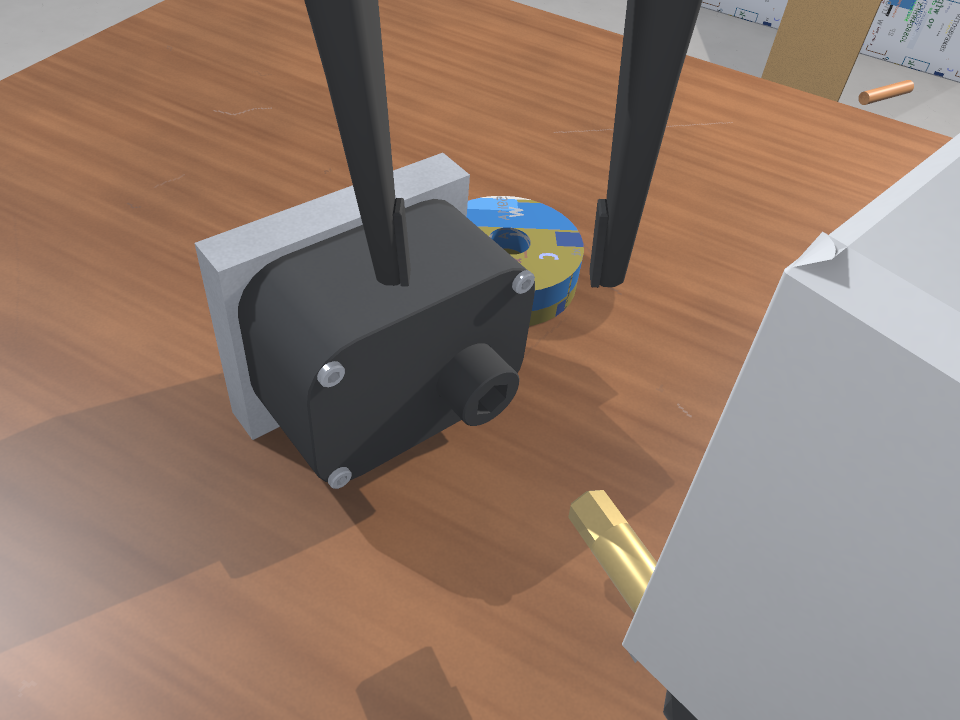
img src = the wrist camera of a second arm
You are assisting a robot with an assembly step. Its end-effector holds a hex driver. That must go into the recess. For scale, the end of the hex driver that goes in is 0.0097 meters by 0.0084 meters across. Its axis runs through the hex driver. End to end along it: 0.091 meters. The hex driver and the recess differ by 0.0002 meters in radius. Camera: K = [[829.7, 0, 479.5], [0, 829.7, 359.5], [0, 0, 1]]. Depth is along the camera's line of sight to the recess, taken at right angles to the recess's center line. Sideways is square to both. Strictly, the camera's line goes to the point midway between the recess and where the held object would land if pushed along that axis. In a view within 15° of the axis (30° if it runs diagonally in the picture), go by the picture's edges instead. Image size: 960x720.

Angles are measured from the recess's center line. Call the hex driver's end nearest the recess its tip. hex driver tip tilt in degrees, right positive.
8
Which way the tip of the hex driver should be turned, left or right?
It should be turned to the left.
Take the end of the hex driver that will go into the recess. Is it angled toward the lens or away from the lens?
Away from the lens
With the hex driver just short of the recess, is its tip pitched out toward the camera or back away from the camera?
Back away from the camera
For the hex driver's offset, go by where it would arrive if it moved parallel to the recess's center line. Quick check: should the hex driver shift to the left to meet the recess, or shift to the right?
It should shift to the right.
